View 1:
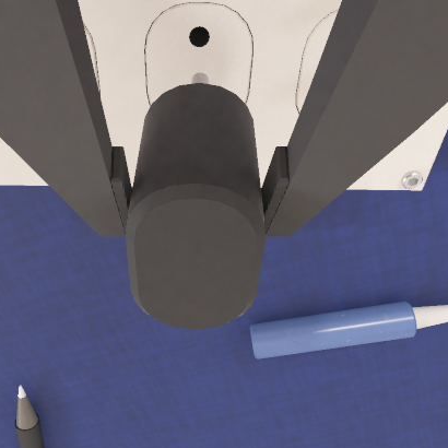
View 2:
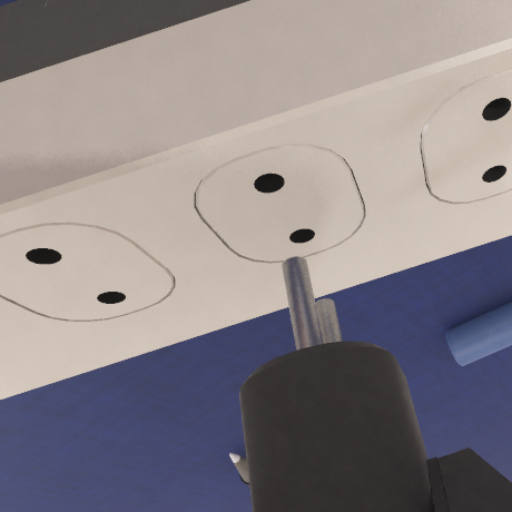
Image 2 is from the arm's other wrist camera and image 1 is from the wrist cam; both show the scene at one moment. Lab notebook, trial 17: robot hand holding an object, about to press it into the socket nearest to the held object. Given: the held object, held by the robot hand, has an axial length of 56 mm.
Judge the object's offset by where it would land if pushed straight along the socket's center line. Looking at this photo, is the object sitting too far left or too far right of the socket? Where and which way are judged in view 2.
It's sitting too far right.

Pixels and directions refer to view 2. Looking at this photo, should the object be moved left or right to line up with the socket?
It should be moved left.

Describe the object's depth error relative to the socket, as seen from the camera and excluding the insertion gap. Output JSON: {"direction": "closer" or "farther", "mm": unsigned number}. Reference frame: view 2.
{"direction": "farther", "mm": 4.9}

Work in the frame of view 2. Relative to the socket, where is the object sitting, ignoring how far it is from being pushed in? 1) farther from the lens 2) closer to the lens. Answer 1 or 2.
1
